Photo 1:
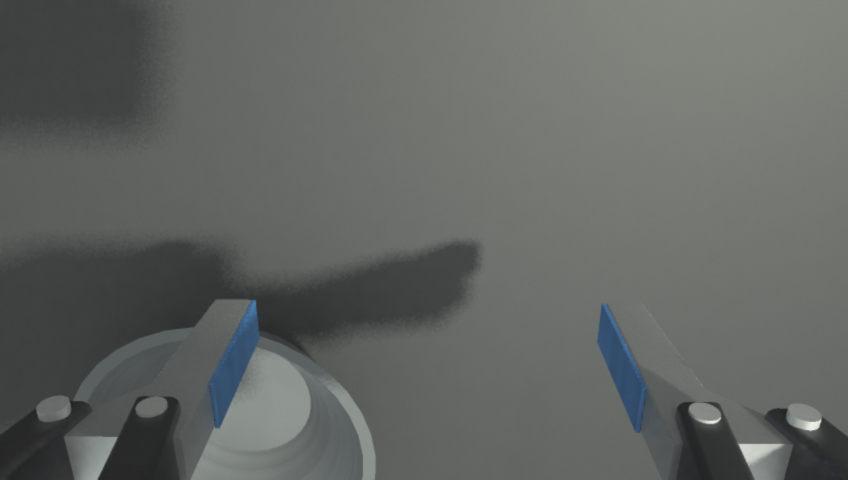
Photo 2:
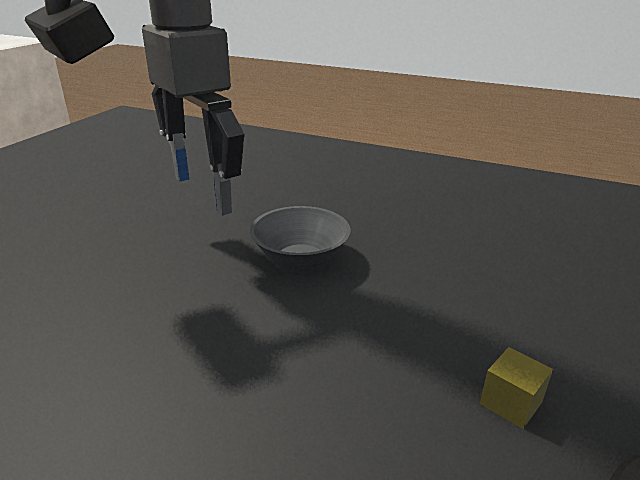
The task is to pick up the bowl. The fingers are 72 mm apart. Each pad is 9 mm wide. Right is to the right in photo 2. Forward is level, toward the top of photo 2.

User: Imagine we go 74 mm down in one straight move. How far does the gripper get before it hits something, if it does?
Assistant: About 59 mm
